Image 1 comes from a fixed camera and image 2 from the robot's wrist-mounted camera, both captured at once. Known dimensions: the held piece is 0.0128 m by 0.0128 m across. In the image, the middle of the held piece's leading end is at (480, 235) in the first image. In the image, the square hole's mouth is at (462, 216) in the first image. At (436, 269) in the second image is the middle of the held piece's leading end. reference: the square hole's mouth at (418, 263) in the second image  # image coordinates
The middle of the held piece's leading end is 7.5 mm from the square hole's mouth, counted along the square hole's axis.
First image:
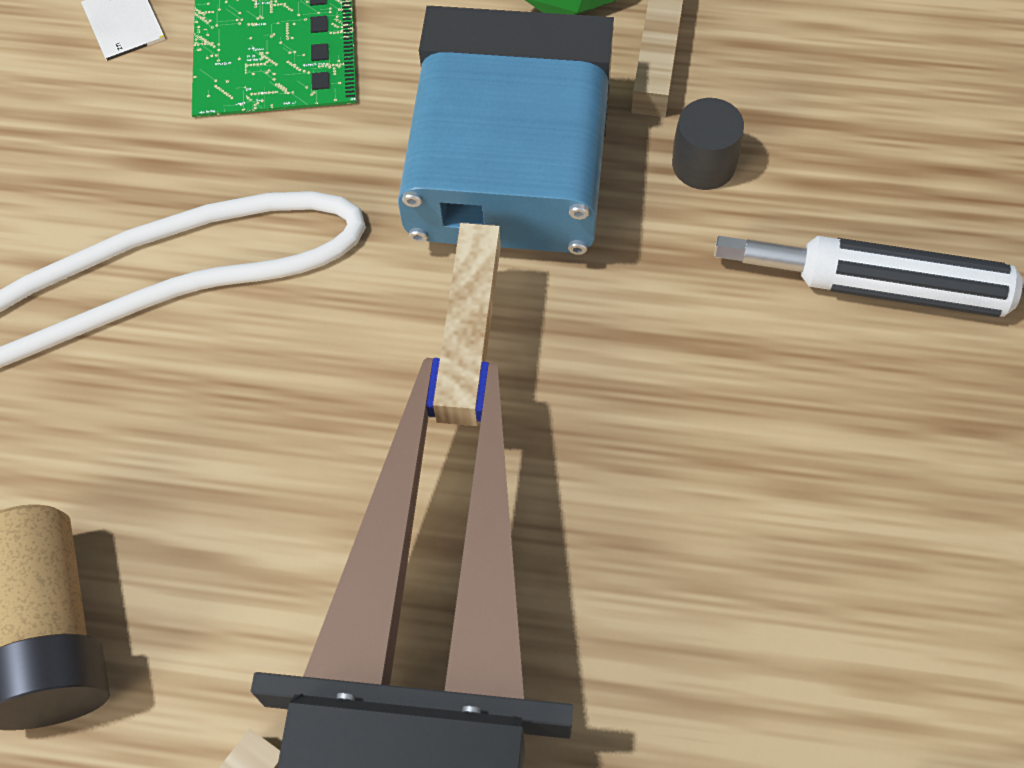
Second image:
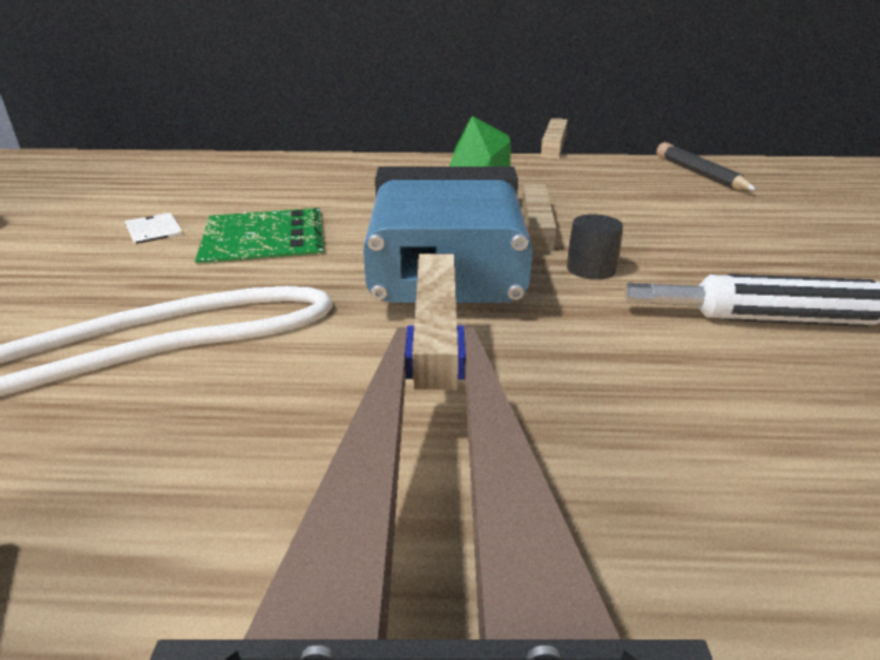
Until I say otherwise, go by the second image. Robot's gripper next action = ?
Move the held piece 7.1 mm to the left and 1.3 mm further from the camera. Then push it straight in.
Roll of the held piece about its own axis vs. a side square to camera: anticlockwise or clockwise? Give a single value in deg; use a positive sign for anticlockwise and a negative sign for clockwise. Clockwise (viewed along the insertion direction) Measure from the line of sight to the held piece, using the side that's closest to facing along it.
+1
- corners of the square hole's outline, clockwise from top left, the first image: (440, 202), (482, 206), (484, 229), (443, 226)
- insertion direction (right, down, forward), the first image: [0.11, -0.89, 0.44]
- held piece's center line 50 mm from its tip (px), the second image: (435, 341)
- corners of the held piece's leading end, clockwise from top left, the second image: (419, 254), (453, 254), (453, 284), (419, 284)
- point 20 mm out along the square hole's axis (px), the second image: (416, 287)
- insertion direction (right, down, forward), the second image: [0.00, -0.53, 0.85]
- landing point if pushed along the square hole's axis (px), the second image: (436, 261)
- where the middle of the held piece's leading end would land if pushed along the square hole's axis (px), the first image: (483, 216)
